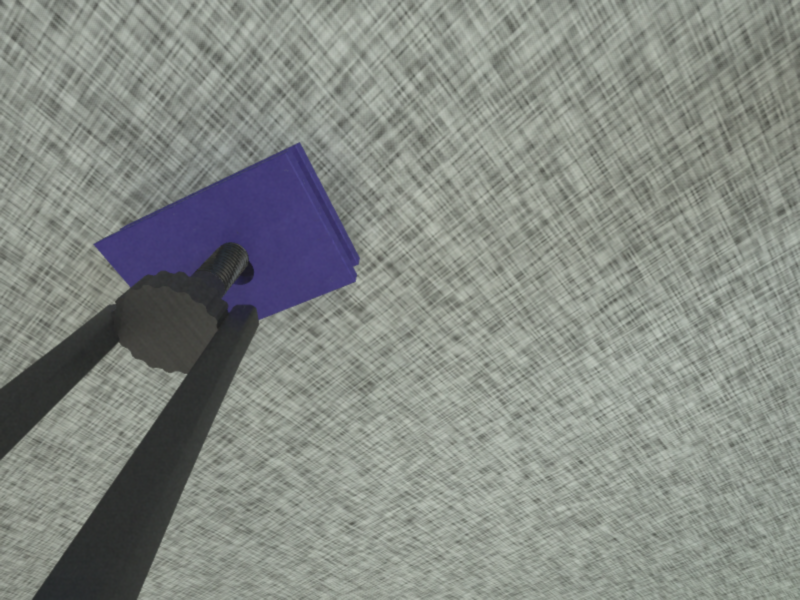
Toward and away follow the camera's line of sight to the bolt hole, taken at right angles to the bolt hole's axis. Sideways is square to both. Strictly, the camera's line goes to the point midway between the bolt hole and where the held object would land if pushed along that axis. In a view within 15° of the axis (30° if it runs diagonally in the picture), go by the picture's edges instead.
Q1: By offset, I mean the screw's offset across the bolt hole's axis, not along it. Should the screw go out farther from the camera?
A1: Yes

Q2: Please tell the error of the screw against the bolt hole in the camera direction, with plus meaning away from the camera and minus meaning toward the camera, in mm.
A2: -3.6 mm

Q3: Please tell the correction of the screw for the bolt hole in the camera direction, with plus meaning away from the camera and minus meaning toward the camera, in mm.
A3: +3.6 mm

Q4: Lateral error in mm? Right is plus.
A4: -3.5 mm

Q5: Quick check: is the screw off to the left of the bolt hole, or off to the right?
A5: It's off to the left.

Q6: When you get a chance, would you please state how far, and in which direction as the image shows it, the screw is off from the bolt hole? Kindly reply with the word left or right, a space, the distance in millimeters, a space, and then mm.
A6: left 3.5 mm
